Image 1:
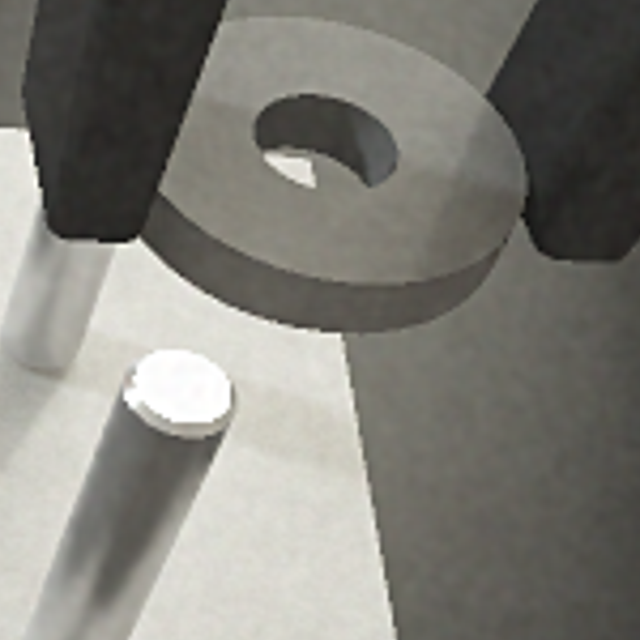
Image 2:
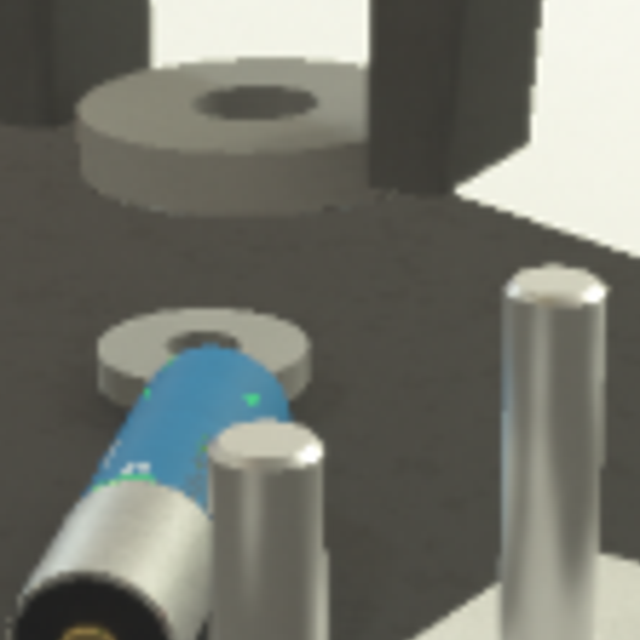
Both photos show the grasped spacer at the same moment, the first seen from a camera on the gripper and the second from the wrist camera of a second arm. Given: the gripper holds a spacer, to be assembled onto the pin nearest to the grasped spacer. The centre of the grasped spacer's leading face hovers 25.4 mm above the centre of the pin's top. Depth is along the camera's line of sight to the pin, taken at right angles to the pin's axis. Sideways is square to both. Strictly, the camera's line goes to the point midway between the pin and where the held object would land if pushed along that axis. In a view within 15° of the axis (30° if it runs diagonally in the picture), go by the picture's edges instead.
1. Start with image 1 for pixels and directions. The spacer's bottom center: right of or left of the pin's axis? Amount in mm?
Right, 2.5 mm
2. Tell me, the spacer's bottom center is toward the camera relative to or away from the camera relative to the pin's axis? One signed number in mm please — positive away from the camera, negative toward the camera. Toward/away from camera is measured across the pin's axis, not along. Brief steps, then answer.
Image 1: bottom at [303, 195], pin at [182, 386]
Image 2: bottom at [256, 165], pin at [265, 439]
Let g be the gap along the axis, d the offset away from image 1's camera, and s the offset to the right in image 1
s ≈ 2.5 mm
In image 1 it looks 16.2 mm out along the axis: 0.7 g + 0.72 d - 0.01 s = 16.2
In image 2 it looks -0.4 mm across the axis (right is positive): 0.85 d + 0.53 s = -0.4
Solving: g = 25.3 mm, d = -2.0 mm
Final answer: -2.0
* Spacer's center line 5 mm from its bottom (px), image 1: [324, 144]
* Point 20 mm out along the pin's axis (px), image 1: [255, 217]
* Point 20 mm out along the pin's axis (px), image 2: [263, 215]
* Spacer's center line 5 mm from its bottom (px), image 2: [255, 105]
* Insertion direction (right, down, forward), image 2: [0.00, 0.93, 0.36]
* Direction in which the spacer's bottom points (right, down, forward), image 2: [0.01, 0.94, 0.35]
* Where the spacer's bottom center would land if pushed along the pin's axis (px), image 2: [260, 454]
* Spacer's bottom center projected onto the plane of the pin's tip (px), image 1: [204, 414]
